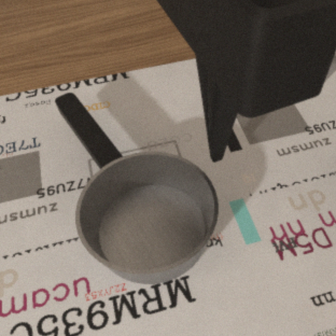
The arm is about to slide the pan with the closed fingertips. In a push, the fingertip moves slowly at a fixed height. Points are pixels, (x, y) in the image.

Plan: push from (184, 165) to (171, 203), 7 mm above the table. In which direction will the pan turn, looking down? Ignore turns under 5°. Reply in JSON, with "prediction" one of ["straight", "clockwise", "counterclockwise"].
{"prediction": "clockwise"}
